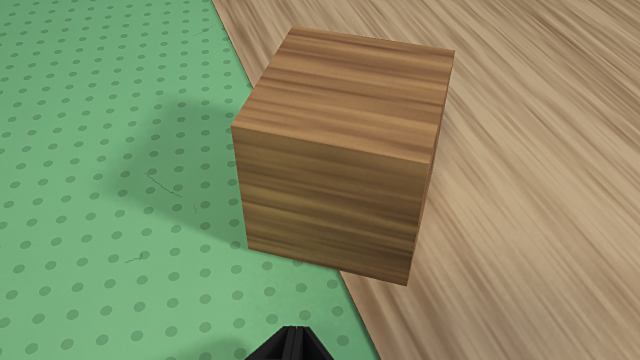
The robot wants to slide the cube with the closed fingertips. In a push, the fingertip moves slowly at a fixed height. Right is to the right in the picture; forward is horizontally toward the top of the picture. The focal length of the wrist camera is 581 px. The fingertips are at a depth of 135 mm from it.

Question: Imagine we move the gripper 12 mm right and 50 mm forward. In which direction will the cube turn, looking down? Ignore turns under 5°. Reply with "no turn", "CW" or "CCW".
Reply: no turn

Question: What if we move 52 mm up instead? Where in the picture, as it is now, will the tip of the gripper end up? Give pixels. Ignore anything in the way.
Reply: (286, 196)

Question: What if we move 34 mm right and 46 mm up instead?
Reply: (481, 218)

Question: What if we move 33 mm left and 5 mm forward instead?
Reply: (157, 330)
